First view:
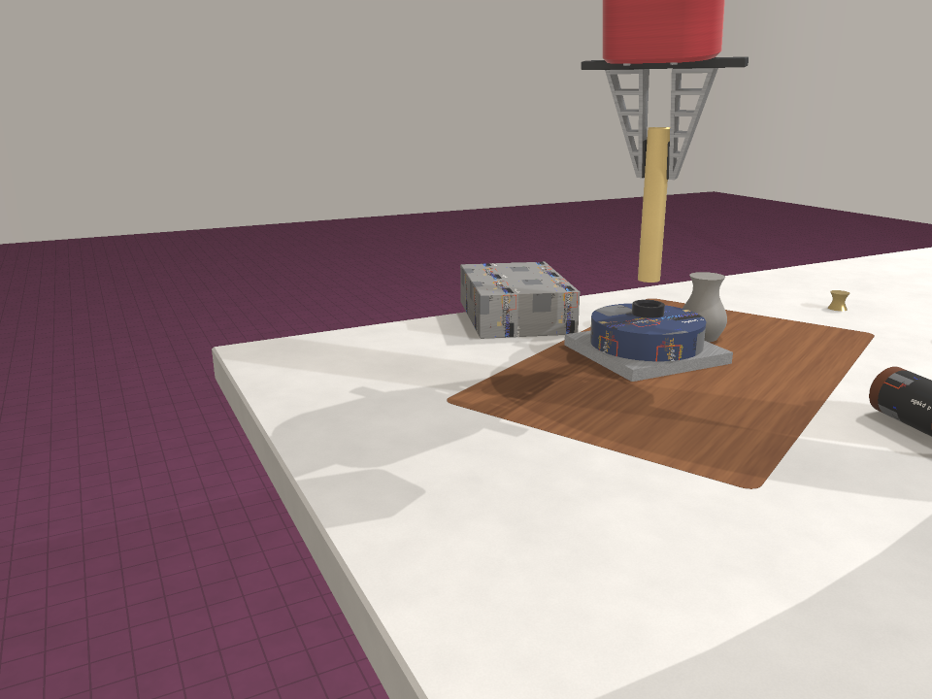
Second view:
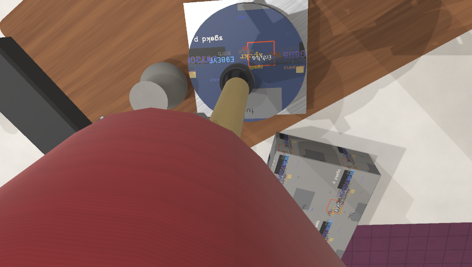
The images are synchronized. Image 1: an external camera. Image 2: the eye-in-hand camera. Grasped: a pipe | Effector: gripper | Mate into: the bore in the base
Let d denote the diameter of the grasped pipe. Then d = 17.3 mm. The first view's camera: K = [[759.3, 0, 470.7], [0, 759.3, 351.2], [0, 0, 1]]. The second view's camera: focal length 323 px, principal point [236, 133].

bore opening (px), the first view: [648, 303]
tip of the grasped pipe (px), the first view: [648, 279]
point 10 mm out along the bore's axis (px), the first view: [649, 291]
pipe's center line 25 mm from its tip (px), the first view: [651, 248]
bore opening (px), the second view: [236, 83]
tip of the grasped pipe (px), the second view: [236, 89]
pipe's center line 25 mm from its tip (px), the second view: [232, 101]
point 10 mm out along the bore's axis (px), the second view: [235, 86]
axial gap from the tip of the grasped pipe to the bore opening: 19.8 mm
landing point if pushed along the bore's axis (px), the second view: [239, 82]
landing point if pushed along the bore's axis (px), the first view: [647, 303]

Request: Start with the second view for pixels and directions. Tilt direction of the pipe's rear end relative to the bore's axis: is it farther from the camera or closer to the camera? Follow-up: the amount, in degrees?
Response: 0°

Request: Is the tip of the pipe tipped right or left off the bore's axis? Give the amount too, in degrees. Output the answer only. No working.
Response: 0°
